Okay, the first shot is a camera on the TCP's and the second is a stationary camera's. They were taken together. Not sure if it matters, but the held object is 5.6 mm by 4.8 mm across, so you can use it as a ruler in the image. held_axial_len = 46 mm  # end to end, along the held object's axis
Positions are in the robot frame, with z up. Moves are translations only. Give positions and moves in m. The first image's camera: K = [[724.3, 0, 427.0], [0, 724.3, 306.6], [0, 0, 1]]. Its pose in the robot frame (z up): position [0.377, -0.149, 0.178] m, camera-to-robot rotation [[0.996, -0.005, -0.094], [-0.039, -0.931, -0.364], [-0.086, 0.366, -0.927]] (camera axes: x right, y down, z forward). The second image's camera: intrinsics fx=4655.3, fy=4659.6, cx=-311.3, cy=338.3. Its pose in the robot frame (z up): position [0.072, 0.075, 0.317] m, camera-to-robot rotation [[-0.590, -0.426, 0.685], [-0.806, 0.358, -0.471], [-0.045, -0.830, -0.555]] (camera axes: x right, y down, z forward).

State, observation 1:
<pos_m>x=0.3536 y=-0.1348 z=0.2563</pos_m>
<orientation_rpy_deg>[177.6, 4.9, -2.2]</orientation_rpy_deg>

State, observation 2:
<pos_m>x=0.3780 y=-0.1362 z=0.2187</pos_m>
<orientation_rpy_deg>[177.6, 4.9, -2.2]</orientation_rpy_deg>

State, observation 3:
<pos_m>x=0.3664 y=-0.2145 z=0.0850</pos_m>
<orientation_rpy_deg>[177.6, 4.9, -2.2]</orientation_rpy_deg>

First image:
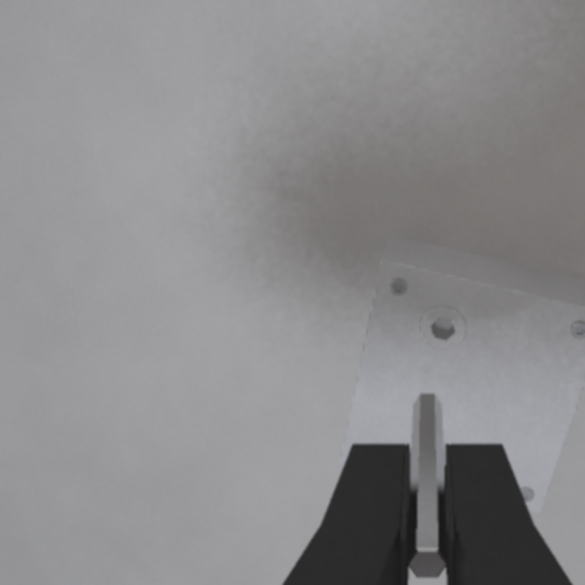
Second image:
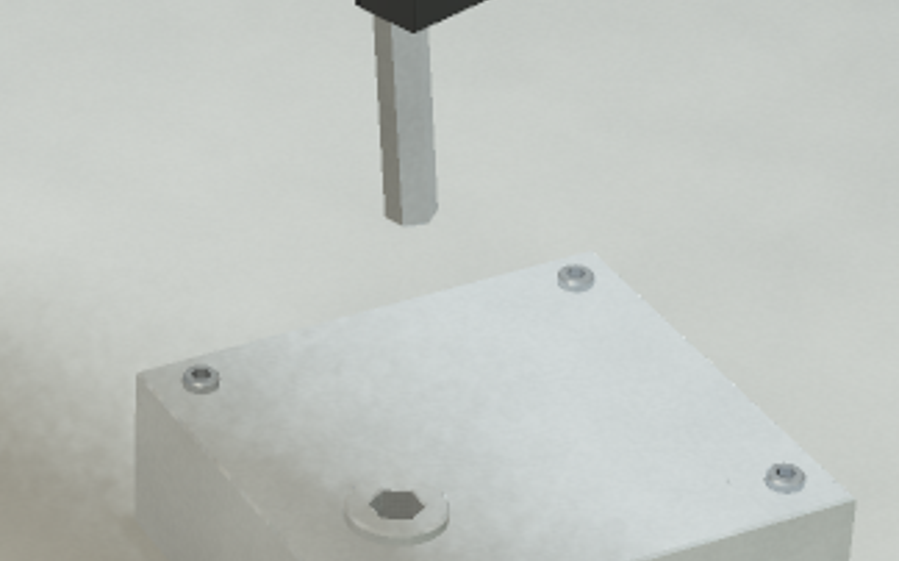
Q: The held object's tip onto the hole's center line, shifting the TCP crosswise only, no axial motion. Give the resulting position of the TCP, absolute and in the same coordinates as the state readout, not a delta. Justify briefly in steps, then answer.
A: Now at x=0.3664 y=-0.2145 z=0.0850
Move by x=0.0005 y=-0.0004 z=0.0000
x: 0.3664 + 0.0005 = 0.3669
y: -0.2145 - 0.0004 = -0.2149
z: 0.0850 + 0.0000 = 0.0850
So: x=0.3669 y=-0.2149 z=0.0850
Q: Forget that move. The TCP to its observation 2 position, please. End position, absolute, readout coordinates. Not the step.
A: x=0.3780 y=-0.1362 z=0.2187
